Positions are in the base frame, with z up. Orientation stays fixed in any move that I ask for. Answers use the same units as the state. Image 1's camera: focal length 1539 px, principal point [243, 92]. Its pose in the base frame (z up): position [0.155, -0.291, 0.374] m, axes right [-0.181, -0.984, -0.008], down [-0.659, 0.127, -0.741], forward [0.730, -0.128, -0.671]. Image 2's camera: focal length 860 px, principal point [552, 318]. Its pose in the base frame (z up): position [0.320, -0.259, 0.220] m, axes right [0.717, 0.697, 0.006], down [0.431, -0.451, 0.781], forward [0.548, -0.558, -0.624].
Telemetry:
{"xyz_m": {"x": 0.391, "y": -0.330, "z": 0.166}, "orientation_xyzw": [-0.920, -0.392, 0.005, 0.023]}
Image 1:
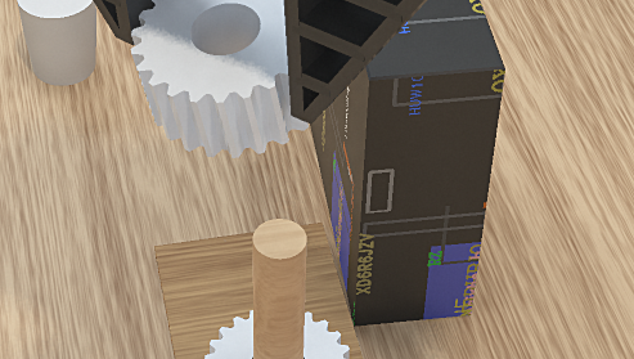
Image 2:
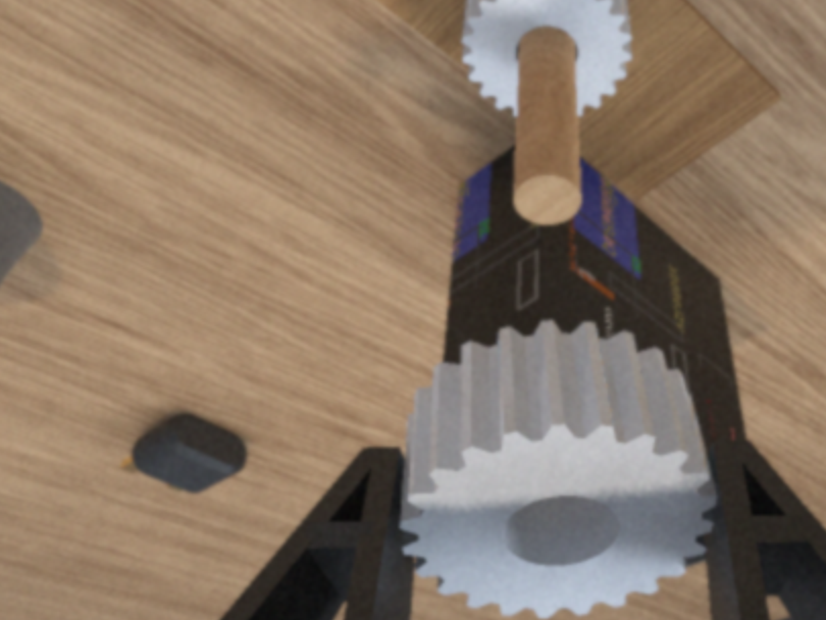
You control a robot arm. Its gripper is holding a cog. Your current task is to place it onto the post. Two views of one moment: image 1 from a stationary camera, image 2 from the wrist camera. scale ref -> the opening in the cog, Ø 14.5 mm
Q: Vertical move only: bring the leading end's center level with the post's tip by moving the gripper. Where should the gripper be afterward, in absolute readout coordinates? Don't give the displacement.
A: {"x": 0.391, "y": -0.330, "z": 0.105}
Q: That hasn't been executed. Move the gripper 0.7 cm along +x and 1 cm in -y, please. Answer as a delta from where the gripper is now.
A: {"x": 0.007, "y": -0.010, "z": 0.000}
